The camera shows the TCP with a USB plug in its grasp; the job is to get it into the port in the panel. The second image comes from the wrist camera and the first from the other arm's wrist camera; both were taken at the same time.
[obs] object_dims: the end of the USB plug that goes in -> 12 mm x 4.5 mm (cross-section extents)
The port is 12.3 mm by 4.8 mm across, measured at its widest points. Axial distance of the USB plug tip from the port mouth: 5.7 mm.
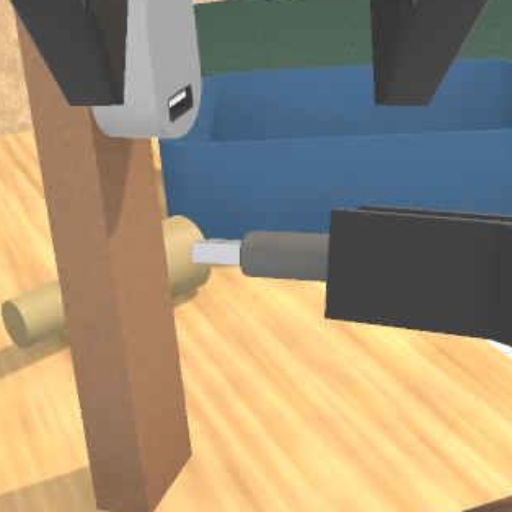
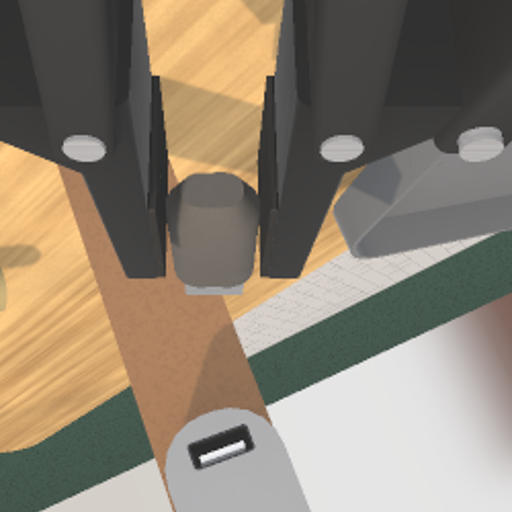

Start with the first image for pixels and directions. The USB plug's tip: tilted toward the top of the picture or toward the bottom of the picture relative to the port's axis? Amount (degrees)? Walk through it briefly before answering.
Tip at (201, 250)
20 mm back along its center line: (285, 255)
If it were straight, that would be at (285, 255)
The difference has a component of 0.1 px toward the top of the picture
At about 4.56 px/mm, that's 0.1 / 4.56 = 0.0 mm
Its rear end leans asin(0.0 / 20) = 0° that way
=> 0 deg
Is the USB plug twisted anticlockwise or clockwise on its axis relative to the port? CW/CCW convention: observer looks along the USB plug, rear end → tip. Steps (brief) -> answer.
Across its tip, its midline runs from (201, 260) to (202, 240)
Matched to the port, that would run from (203, 259) to (200, 241)
So it's rolled about 20° clockwise
=> clockwise
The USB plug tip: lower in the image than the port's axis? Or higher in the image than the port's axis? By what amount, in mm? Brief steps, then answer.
Tip at (201, 250), port at (180, 102)
Gap along the axis ≈ 5.7 mm
Pushed straight in, it lands at (179, 248)
Its miss has a component of 145.7 px toward the bottom of the picture
Scale that way ≈ 4.38 px/mm
Offset = 145.7 / 4.38 = 33.3 mm
=> 33.3 mm lower
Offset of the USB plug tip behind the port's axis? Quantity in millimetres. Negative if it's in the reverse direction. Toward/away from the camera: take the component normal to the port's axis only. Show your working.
Tip at (201, 250), port at (180, 102)
Gap along the axis ≈ 5.7 mm
Pushed straight in, it lands at (179, 248)
Its miss has a component of 3.7 px away from the viewer
Scale that way ≈ 1.82 px/mm
Offset = 3.7 / 1.82 = 2.0 mm
=> +2.0
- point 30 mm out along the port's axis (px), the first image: (306, 104)
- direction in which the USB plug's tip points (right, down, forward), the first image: [-0.93, -0.02, 0.36]
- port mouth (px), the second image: (221, 447)
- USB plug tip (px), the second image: (214, 285)
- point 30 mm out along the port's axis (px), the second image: (221, 422)
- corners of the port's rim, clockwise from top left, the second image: (188, 446), (244, 425), (253, 447), (196, 468)
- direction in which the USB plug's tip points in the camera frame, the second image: [0.01, 0.32, 0.95]
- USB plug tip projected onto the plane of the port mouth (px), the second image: (214, 294)
